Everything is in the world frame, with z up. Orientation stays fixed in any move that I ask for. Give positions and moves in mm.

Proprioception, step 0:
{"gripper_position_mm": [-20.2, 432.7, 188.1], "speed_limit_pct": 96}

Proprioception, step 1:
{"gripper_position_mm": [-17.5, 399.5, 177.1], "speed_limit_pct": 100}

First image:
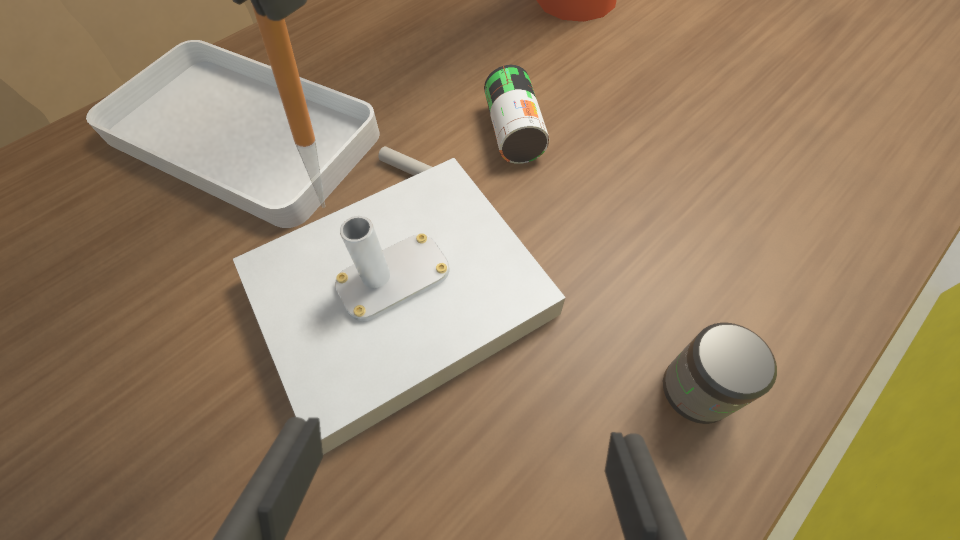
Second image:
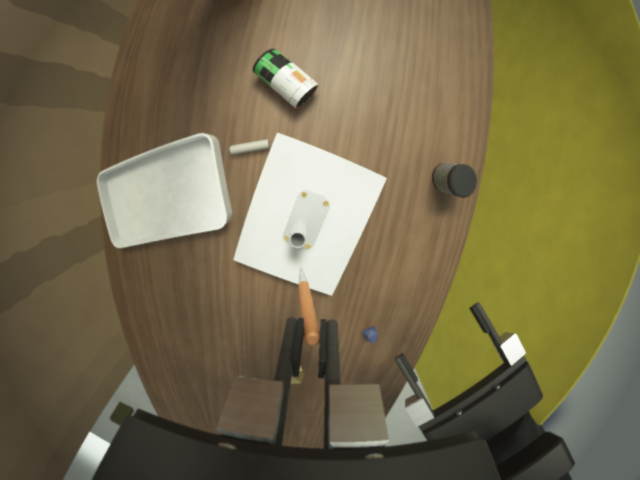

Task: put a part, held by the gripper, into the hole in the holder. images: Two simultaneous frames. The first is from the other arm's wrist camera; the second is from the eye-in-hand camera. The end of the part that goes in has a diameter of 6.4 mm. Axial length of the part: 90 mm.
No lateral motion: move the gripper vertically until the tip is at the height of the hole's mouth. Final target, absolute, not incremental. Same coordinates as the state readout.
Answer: [-17.5, 399.5, 146.9]

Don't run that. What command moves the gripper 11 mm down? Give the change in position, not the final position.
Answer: [0.0, 0.0, -11.0]
